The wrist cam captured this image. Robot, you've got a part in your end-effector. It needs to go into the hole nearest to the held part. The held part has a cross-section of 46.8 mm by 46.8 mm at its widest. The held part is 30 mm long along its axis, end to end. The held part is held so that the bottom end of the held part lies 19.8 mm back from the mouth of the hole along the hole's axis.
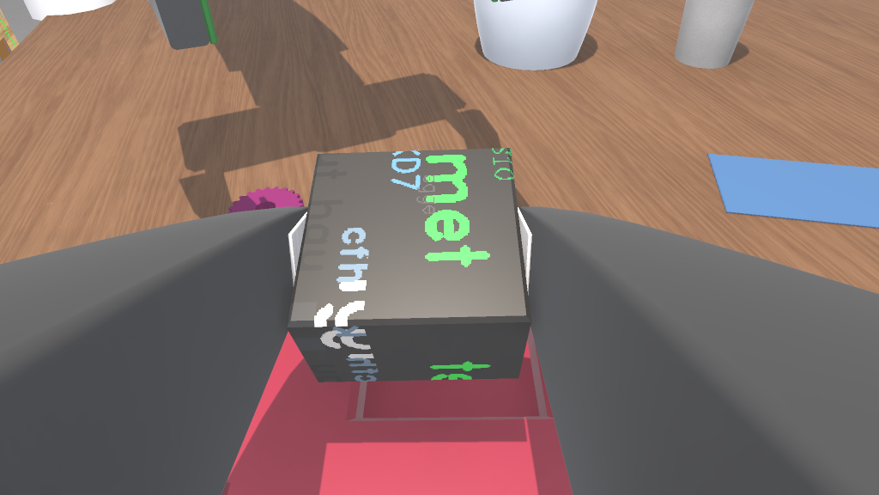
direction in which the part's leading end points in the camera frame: [0.04, 0.58, 0.81]

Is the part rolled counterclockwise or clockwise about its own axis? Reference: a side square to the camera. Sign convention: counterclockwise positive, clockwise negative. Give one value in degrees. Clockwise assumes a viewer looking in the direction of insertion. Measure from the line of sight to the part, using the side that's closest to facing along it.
-7
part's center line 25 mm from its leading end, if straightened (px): (415, 219)
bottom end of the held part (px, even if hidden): (419, 295)
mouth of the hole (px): (449, 337)

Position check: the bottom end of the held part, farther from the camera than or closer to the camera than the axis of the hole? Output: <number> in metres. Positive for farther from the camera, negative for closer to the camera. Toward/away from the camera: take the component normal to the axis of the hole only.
-0.002

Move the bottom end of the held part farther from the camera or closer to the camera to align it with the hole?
farther
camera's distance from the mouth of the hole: 15.5 cm

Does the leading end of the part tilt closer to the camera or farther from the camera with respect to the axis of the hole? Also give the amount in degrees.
farther, 14°

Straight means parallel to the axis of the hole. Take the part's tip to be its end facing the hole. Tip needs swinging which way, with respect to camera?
Toward the camera.
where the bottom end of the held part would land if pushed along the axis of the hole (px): (422, 344)
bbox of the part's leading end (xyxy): [323, 224, 514, 379]

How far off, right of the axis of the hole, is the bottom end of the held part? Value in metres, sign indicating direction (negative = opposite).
-0.008

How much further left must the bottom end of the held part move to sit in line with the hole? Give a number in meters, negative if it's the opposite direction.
-0.008
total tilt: 14°
